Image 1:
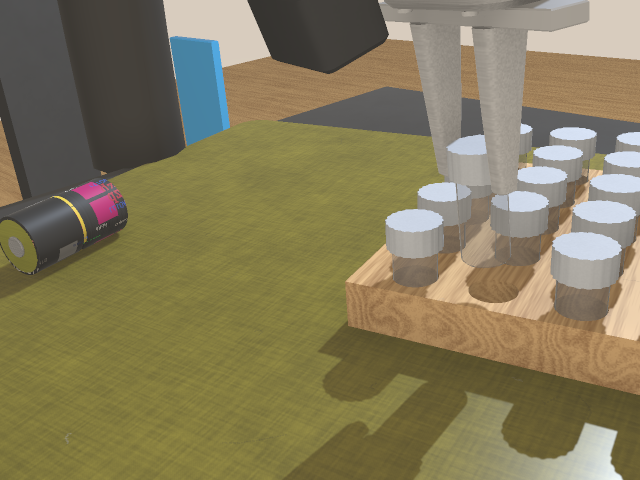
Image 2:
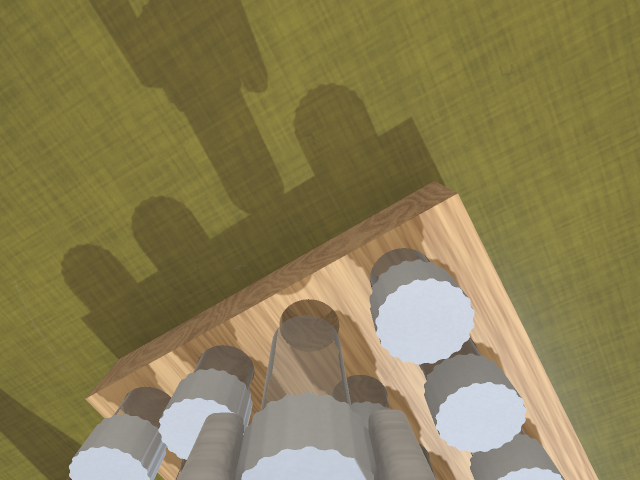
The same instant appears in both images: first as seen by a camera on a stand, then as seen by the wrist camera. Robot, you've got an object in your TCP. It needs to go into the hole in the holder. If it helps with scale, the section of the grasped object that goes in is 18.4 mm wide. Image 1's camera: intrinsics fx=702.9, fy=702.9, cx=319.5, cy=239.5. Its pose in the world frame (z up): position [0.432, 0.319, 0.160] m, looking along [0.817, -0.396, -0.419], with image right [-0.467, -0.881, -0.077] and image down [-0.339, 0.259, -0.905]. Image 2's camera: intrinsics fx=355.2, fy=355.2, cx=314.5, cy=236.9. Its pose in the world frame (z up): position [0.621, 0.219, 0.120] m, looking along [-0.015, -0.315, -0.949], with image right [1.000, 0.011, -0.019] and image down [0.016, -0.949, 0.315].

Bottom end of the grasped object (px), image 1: (486,258)
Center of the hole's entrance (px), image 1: (493,290)
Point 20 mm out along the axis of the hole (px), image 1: (494,244)
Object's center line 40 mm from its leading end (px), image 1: (480,157)
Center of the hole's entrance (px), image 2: (309,326)
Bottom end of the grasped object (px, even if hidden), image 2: (306,344)
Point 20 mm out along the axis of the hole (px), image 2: (306,367)
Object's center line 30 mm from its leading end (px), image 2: (306,431)
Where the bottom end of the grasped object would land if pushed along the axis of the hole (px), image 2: (308,313)
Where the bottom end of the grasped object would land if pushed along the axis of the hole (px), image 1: (485,294)
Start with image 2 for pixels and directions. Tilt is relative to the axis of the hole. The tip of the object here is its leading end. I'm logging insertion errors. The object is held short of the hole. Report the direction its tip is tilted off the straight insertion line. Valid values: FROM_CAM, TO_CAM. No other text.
FROM_CAM
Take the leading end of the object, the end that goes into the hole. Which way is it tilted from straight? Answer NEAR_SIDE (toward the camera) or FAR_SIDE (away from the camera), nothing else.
FAR_SIDE
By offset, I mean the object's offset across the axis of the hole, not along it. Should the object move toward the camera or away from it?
away
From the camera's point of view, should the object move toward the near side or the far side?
Toward the far side.
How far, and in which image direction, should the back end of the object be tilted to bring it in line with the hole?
2.4° to the left
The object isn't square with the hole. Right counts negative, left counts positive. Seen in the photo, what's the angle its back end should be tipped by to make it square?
2.4°
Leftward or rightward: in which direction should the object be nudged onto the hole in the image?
Rightward
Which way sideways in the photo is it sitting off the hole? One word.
left
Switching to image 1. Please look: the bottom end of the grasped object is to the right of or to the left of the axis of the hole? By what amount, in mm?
Left, 3.0 mm
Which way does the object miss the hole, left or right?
left
